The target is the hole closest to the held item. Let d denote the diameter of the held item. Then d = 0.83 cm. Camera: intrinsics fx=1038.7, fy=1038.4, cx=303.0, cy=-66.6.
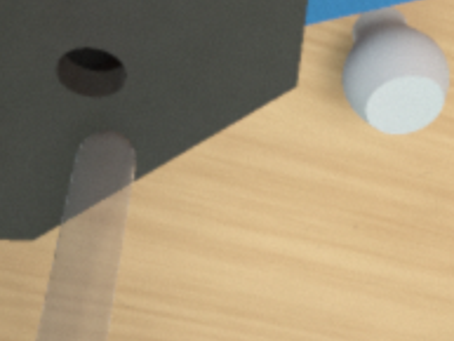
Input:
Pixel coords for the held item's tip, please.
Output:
[110, 138]
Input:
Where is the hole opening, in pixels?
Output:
[91, 72]
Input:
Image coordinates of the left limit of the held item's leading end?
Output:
[97, 136]
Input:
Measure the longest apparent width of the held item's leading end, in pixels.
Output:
27 px
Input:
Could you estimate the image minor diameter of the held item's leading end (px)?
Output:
17 px
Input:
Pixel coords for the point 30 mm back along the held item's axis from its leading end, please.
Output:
[73, 329]
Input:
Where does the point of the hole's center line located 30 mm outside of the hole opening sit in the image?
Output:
[51, 250]
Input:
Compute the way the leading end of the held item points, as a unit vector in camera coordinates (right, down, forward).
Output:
[0.00, -0.61, 0.79]
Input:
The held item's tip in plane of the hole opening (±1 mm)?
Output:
no
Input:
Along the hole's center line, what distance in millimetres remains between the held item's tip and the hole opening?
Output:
7 mm
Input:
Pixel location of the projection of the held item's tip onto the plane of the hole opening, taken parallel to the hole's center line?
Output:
[116, 104]
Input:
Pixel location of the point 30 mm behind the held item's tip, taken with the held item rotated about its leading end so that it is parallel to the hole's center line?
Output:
[73, 329]
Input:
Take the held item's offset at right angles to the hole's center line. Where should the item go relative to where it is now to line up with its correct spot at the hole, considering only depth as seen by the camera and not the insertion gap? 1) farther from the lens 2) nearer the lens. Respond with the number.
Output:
2
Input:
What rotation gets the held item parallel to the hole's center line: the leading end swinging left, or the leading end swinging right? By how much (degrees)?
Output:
0.0°
